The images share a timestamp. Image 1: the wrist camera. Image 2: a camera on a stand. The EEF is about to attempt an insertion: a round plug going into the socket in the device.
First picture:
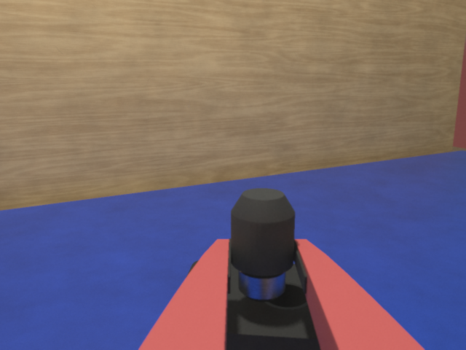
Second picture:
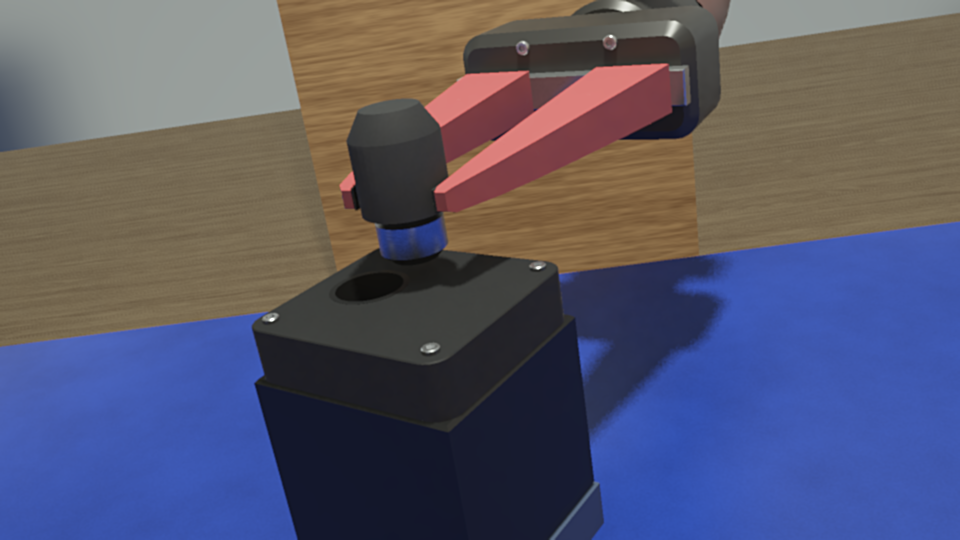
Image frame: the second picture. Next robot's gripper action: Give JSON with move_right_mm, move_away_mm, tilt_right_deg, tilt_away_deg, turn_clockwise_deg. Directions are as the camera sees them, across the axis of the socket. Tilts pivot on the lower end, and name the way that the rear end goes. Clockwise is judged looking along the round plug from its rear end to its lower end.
{"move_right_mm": -14.1, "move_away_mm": -0.6, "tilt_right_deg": 0, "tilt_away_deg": 0, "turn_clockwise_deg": 0}

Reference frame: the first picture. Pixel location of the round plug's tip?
x=261, y=293

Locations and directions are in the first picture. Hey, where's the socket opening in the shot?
x=285, y=295

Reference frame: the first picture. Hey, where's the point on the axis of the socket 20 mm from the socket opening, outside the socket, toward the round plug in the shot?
x=287, y=251

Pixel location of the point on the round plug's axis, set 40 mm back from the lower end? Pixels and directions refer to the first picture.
x=263, y=197

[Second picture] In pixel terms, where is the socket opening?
x=369, y=286

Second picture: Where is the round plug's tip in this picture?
x=416, y=256

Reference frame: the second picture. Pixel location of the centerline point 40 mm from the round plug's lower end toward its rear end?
x=389, y=112

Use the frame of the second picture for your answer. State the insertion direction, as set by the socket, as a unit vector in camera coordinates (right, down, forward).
[0.15, 0.91, 0.38]

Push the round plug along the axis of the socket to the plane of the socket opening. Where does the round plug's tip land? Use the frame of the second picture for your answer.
x=420, y=275

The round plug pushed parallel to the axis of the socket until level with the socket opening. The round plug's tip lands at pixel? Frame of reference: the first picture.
x=261, y=306
